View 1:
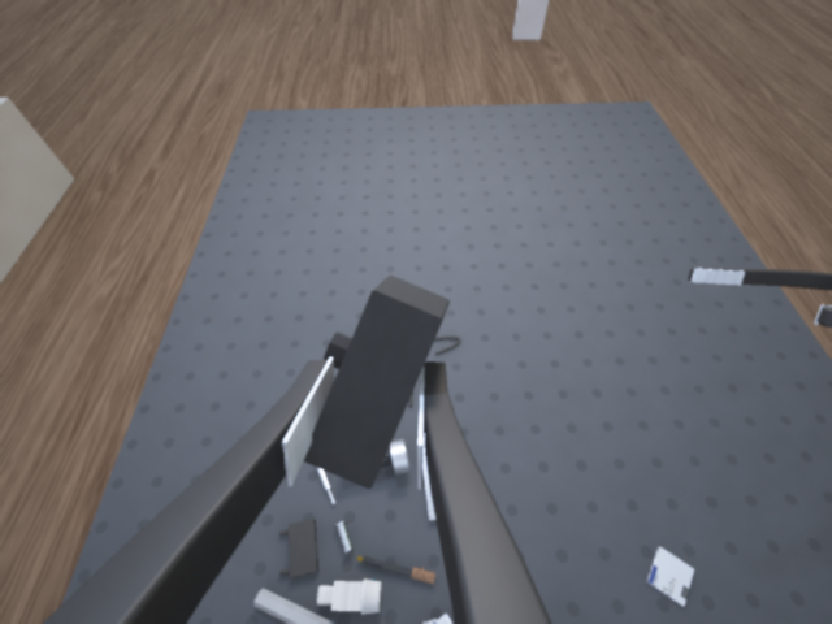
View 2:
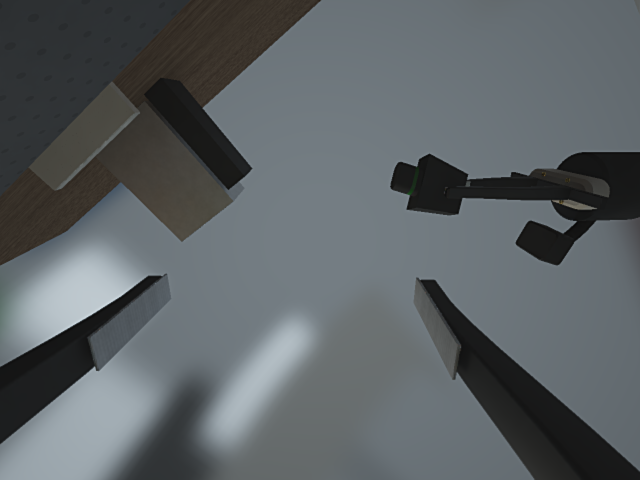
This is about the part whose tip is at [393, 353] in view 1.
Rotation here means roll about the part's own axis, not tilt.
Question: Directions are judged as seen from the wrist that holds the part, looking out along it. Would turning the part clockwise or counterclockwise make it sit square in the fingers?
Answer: Counterclockwise
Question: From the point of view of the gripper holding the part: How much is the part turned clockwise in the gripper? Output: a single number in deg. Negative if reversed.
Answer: +22
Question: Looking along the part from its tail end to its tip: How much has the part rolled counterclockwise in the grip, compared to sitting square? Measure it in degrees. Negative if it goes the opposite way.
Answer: -22
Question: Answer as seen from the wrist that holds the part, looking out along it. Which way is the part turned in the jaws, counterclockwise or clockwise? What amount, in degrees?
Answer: Clockwise, 22 deg
